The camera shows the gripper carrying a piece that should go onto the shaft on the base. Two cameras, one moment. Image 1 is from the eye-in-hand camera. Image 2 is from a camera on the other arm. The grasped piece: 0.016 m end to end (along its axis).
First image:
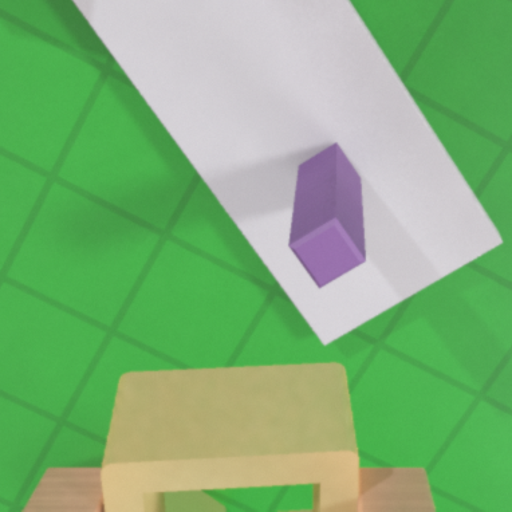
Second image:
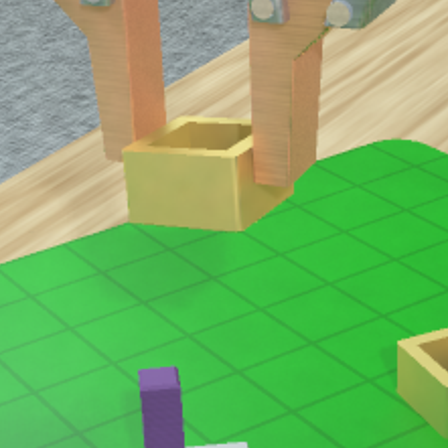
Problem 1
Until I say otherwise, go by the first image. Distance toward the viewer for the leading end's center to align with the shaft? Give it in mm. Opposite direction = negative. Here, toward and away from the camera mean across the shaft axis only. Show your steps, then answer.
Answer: The first image: leading end at (237, 455), shaft at (327, 255)
The second image: leading end at (212, 207), shaft at (158, 376)
Let g be the gap along the axis, d the offset away from the first image's camera, and s the offset to the right in the first image
s ≈ -9.5 mm
In the first image it looks 24.7 mm out along the axis: 0.41 g + 0.91 d + 0.07 s = 24.7
In the second image it looks 34.4 mm out along the axis: 0.85 g + 0.41 d + 0.31 s = 34.4
Solving: g = 39.0 mm, d = 10.3 mm
Answer: 10.3

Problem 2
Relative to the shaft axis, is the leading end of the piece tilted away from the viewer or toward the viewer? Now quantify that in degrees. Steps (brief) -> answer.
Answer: If it were straight, the piece would be seen about 36° from end-on
It's seen about 40° from end-on
Its rear end leans 40 - 36 = 4° away from the viewer, so its leading end points toward the viewer
Answer: Toward, 4°

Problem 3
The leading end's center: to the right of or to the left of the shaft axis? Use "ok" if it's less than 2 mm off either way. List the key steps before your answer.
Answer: Leading end at (237, 455), shaft at (327, 255)
Gap along the axis ≈ 38.7 mm
Pushed straight on, it lands at (261, 310)
Its miss has a component of 59.7 px to the left
Scale that way ≈ 6.3 px/mm
Offset = 59.7 / 6.3 = 9.5 mm
Answer: Left

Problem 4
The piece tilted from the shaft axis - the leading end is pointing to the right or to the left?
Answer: Left

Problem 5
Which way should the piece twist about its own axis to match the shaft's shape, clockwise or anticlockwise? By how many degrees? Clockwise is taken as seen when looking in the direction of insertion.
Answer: Anticlockwise, 33°

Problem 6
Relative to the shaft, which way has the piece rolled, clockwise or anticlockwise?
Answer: Clockwise
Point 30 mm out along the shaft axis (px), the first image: (324, 351)
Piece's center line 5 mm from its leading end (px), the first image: (236, 484)
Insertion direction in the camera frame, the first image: [0.00, -0.31, 0.95]
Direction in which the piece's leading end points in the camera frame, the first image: [-0.08, -0.39, 0.92]
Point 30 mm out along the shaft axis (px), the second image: (149, 255)
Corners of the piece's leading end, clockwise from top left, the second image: (127, 223), (187, 185), (296, 192), (241, 233)
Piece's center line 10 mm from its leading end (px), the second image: (208, 162)
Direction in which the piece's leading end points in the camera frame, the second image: [0.11, 0.92, 0.38]
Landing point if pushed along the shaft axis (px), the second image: (220, 365)
